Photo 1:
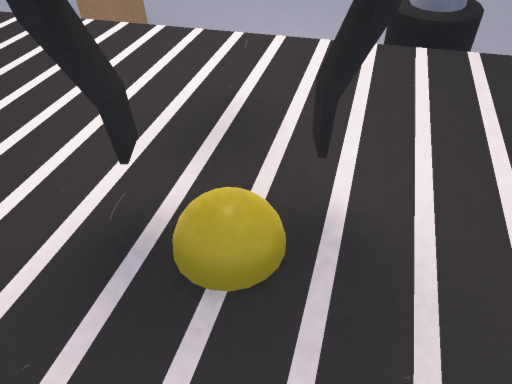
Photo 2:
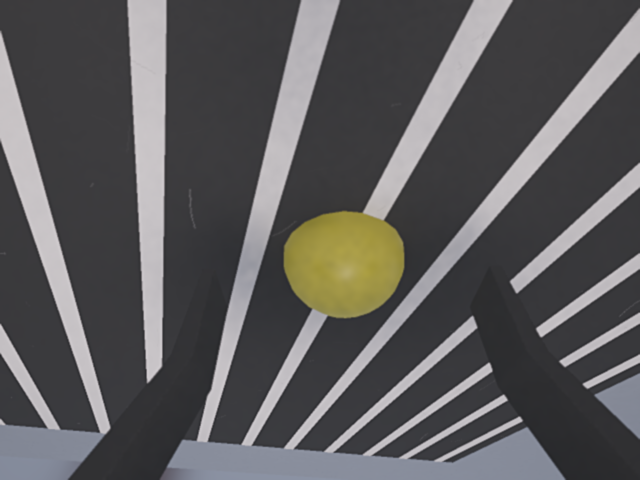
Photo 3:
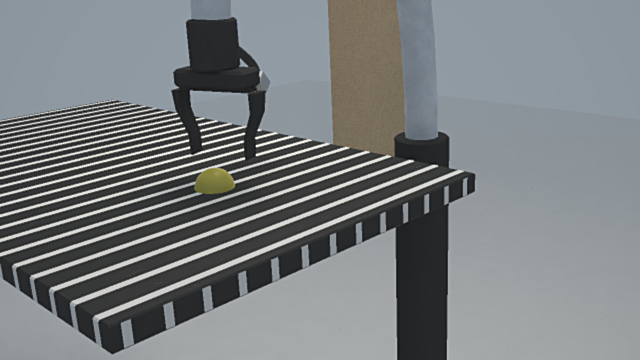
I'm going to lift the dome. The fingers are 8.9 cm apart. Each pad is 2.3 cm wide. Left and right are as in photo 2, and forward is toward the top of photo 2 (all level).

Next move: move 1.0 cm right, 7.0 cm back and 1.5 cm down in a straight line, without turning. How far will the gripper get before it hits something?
All the way
